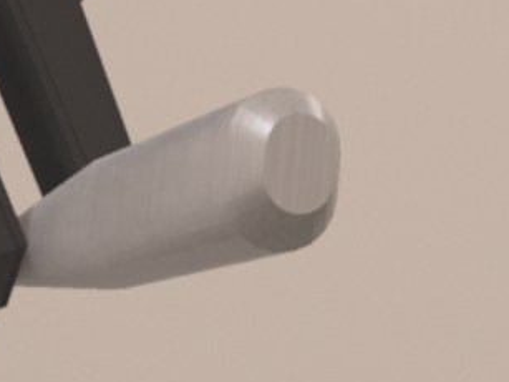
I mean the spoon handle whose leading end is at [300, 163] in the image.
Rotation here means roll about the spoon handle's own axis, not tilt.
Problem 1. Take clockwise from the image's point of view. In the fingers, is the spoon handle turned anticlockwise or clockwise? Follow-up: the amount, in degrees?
23.8 degrees clockwise
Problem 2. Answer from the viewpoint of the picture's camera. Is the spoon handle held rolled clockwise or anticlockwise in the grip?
Clockwise
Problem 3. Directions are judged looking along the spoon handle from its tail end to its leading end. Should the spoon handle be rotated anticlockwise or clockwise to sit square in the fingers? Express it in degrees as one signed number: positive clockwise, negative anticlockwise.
23.8
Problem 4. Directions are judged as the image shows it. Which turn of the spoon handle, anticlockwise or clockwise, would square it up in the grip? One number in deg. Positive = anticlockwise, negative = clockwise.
23.8
